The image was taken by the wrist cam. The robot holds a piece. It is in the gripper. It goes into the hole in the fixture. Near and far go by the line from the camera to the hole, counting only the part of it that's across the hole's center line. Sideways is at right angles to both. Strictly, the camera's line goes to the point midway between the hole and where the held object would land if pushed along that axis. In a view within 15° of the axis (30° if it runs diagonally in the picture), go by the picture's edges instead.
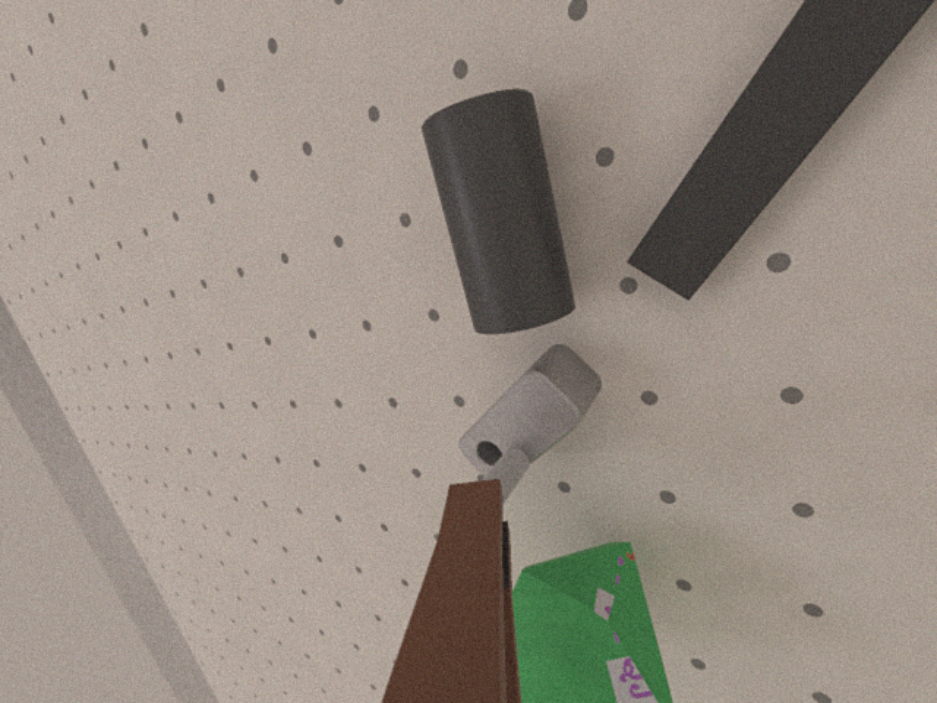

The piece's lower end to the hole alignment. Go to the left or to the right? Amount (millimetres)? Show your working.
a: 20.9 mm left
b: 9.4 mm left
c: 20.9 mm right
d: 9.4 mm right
Tip at [517, 459], hole at [489, 454]
Gap along the axis ≈ 0.3 mm
Pushed straight in, it lands at [517, 459]
Its miss has a component of 25.1 px to the right
Scale that way ≈ 2.66 px/mm
Offset = 25.1 / 2.66 = 9.4 mm
Answer: b
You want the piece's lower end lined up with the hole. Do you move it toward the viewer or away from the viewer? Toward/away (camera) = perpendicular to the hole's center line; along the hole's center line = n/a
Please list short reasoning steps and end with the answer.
Tip at [517, 459], hole at [489, 454]
Gap along the axis ≈ 0.3 mm
Pushed straight in, it lands at [517, 459]
Its miss has a component of 14.6 px toward the viewer
Scale that way ≈ 1.89 px/mm
Offset = 14.6 / 1.89 = 7.7 mm
Answer: Away
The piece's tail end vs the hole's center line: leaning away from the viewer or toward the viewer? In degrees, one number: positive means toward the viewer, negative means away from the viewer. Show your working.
If it were straight, the piece would be seen about 43° from end-on
It's seen about 42° from end-on
Its tail end leans 43 - 42 = 1° toward the viewer, so its tip points away from the viewer
Answer: 1
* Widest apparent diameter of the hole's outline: 29 px
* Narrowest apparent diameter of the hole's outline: 20 px
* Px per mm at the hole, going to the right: 2.6
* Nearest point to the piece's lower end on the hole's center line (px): [488, 454]
